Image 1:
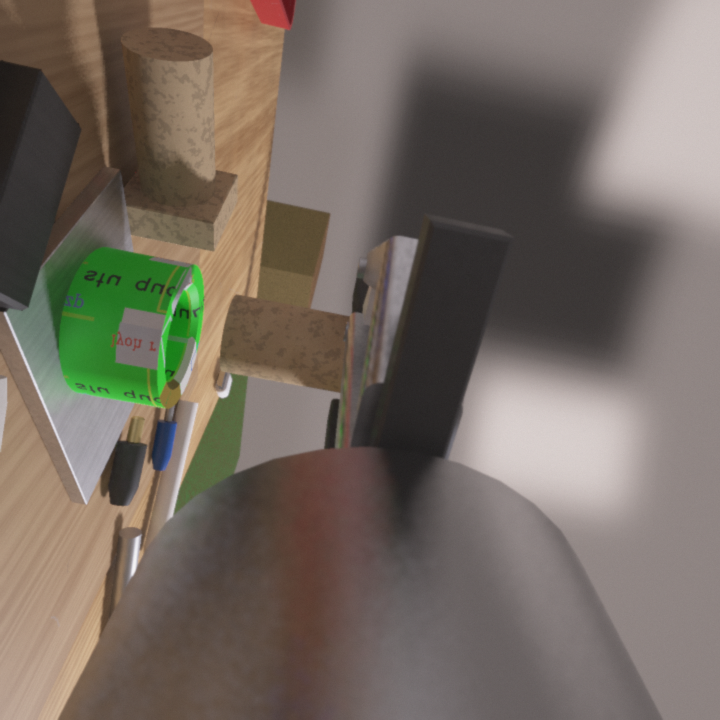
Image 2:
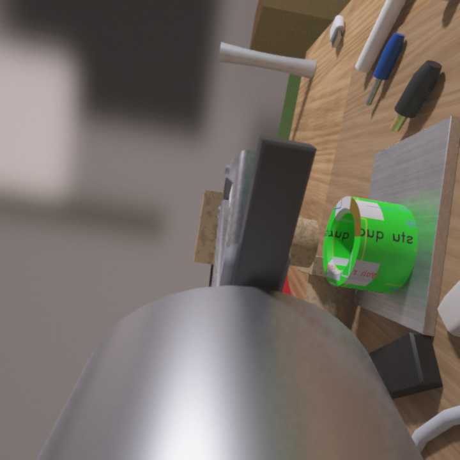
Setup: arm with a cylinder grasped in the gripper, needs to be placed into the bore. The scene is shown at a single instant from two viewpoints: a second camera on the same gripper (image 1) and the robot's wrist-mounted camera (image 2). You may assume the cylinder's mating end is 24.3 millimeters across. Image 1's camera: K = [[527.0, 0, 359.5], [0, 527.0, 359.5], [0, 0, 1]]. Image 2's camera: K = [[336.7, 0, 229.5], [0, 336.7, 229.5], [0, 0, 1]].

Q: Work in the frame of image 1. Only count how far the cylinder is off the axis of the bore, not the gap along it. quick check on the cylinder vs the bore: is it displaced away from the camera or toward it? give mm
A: toward the camera, 1 mm

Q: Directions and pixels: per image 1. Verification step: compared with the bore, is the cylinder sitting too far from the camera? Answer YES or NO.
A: NO

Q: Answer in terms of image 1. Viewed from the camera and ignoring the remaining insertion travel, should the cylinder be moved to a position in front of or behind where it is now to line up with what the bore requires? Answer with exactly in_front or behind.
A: behind

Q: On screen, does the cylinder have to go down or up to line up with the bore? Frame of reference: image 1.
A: Down

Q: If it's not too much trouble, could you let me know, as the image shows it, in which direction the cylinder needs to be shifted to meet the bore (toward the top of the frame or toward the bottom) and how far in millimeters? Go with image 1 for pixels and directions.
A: Toward the bottom of the frame, 4 mm

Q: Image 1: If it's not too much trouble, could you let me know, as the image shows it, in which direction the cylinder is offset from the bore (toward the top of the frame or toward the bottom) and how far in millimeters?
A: Toward the top of the frame, 4 mm
